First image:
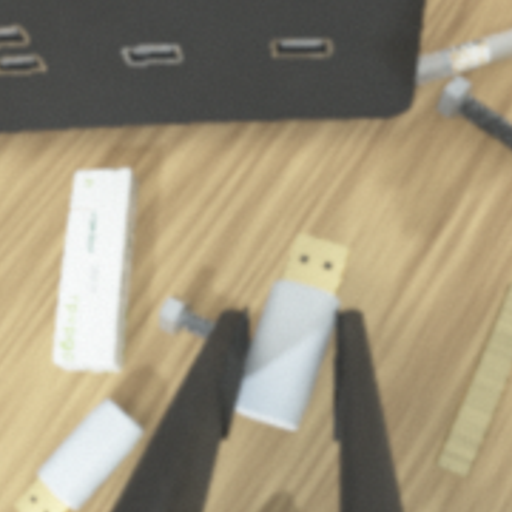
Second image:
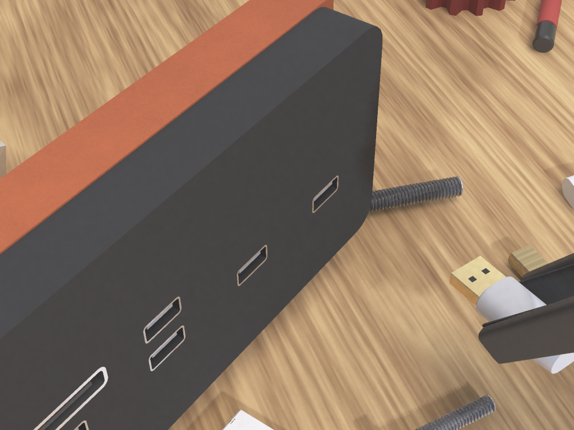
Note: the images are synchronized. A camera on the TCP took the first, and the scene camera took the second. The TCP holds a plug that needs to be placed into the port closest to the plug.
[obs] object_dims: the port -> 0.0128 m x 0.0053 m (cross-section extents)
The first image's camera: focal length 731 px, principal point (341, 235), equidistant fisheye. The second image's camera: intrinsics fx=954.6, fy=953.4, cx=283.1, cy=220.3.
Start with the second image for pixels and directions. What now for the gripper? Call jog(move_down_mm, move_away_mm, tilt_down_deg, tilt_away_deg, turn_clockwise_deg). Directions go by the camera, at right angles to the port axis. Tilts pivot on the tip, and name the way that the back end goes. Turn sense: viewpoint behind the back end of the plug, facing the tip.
jog(-2.0, -10.0, -13, 12, -1)
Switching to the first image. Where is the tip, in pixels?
(324, 242)
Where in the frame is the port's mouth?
(301, 48)
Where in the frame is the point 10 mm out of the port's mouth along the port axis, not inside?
(300, 82)
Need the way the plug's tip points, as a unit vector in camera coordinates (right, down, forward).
[0.29, -0.88, 0.38]
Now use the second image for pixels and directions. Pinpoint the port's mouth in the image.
(325, 194)
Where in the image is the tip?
(464, 268)
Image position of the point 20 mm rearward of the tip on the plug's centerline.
(513, 310)
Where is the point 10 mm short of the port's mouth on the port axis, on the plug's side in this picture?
(352, 207)
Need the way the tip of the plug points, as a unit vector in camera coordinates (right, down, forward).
[-0.59, -0.56, 0.59]
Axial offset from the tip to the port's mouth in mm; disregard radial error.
46.5 mm
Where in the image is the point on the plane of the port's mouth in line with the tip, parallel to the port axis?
(334, 205)
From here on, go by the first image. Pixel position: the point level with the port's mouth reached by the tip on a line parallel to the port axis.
(324, 69)
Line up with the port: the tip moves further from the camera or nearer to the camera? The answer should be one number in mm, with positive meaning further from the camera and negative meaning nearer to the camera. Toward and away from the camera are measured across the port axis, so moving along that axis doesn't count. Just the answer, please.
-8.6
